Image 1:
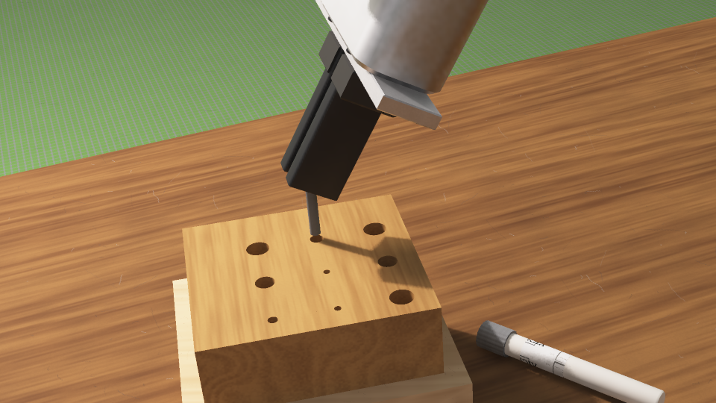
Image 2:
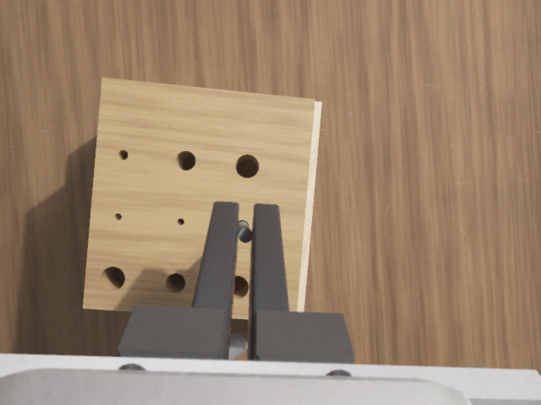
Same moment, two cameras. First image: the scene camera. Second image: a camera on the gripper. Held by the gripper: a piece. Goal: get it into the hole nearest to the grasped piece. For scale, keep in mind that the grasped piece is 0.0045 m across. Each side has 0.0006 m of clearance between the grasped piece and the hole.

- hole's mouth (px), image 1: x=316, y=238
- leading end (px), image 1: x=315, y=233
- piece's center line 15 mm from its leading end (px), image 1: x=312, y=202
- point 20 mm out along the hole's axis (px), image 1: x=312, y=198
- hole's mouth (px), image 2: x=242, y=226
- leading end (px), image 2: x=242, y=226
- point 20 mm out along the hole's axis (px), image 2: x=241, y=230
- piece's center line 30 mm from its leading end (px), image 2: x=244, y=233
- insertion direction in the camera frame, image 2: [-0.06, -0.01, 1.00]
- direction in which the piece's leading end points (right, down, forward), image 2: [-0.10, -0.01, 1.00]
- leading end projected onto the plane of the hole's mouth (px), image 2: x=242, y=226
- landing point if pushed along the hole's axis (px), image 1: x=316, y=238
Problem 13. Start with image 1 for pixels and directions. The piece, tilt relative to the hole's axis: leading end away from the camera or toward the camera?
toward
